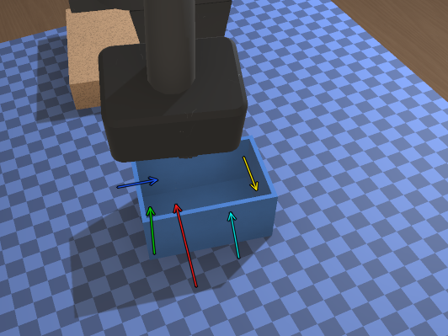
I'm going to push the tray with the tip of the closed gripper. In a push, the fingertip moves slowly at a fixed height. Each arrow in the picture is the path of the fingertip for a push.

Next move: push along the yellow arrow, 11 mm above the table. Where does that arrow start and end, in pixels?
From (243, 157) to (256, 189)

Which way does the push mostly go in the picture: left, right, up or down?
down

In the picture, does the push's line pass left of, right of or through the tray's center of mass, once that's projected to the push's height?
Right of it

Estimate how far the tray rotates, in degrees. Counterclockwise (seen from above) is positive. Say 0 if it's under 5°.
-22
